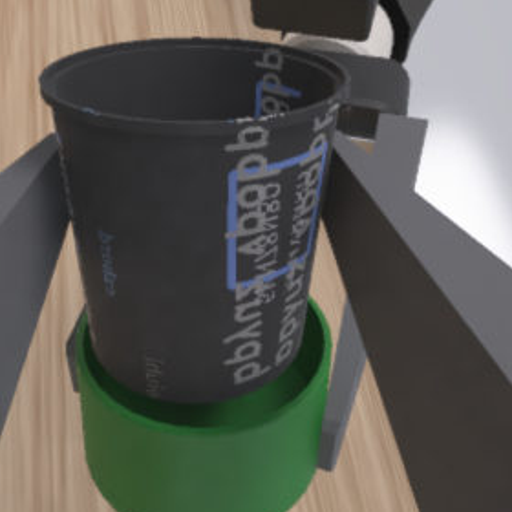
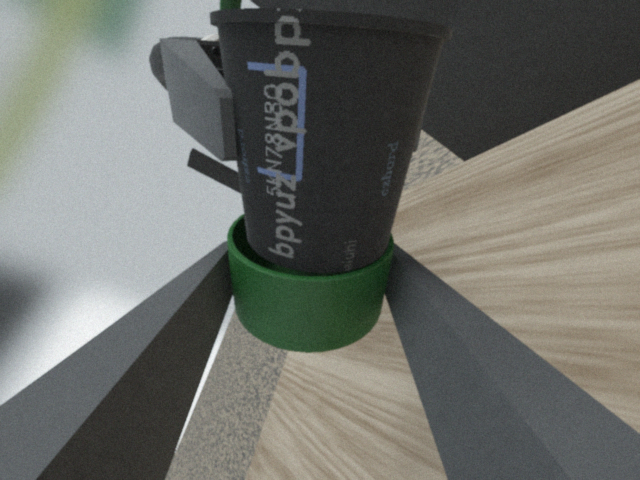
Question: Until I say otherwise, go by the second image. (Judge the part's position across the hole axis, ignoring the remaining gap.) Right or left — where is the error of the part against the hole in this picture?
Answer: Right

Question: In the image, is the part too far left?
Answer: No

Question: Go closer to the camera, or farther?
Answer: Farther.

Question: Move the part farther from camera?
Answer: Yes

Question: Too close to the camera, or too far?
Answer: Too close.
